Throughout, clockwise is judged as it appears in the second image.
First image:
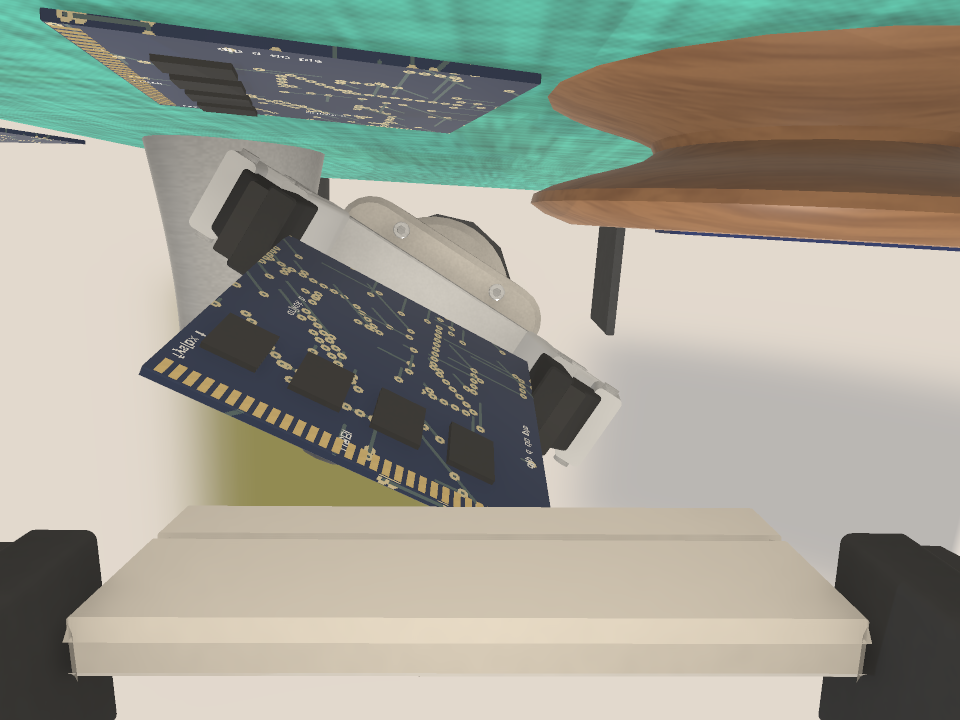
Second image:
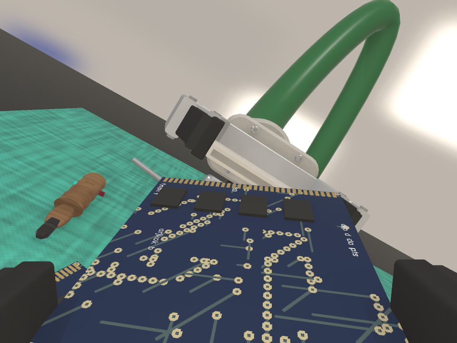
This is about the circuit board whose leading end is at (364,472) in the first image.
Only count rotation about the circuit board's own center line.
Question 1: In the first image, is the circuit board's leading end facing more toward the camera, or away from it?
Toward
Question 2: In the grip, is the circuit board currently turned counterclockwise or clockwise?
Clockwise
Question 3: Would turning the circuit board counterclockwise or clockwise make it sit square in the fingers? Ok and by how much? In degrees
Counterclockwise, 2°
